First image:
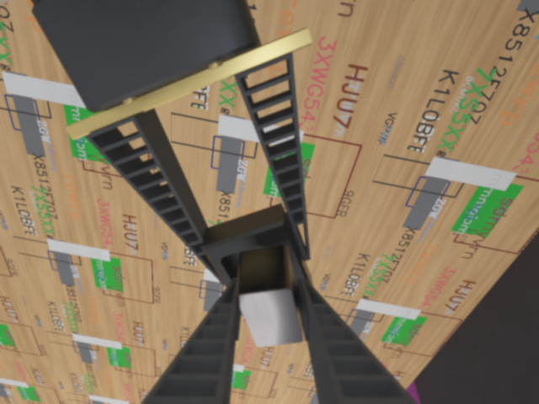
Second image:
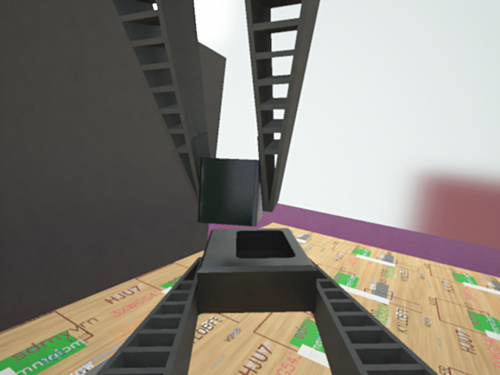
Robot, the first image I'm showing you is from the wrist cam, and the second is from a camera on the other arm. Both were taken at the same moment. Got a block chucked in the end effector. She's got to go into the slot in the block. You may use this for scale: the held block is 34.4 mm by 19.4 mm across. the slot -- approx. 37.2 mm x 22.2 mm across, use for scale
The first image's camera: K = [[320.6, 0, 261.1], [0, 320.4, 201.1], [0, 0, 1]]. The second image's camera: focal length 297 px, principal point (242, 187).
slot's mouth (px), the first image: (255, 279)
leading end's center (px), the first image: (270, 276)
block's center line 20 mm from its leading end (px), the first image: (272, 318)
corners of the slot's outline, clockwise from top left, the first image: (218, 258), (263, 244), (289, 298), (248, 309)
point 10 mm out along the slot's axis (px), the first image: (255, 295)
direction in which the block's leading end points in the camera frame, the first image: [0.00, -0.60, 0.80]
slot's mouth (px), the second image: (262, 242)
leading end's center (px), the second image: (234, 217)
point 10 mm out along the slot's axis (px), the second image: (262, 218)
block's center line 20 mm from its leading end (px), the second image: (237, 164)
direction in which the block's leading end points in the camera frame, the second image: [-0.05, 1.00, 0.03]
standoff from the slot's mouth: 13.4 mm
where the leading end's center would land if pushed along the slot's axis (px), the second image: (235, 252)
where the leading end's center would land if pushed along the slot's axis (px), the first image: (269, 255)
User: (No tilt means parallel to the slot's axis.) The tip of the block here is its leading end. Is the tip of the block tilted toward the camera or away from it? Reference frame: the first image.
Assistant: toward
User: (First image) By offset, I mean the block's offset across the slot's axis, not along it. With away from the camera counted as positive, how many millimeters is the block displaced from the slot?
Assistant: -14.7 mm
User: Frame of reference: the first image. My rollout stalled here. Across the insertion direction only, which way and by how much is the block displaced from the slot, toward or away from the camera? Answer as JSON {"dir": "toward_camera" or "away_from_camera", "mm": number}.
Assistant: {"dir": "toward_camera", "mm": 14.7}
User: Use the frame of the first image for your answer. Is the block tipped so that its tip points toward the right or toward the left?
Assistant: Its tip points toward the right.
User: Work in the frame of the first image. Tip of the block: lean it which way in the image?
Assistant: Left
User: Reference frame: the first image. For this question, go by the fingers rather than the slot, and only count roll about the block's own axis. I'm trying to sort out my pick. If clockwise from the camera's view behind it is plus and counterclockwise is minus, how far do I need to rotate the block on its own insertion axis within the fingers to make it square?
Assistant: 13°
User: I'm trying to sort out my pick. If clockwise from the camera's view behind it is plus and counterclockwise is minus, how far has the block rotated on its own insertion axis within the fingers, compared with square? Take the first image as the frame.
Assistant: -13°
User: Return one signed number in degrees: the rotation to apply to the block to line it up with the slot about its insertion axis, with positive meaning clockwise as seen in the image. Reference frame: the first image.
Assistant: -9
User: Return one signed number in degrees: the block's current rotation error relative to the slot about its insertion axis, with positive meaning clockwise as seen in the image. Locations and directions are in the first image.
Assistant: 9
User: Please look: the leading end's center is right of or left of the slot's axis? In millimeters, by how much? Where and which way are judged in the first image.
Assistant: right, 6.9 mm
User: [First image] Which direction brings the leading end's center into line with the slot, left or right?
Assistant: left
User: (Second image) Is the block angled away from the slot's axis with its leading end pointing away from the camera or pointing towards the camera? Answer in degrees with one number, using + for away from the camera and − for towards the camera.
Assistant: -5
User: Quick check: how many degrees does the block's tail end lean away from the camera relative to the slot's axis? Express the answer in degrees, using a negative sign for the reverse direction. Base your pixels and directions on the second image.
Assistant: 5
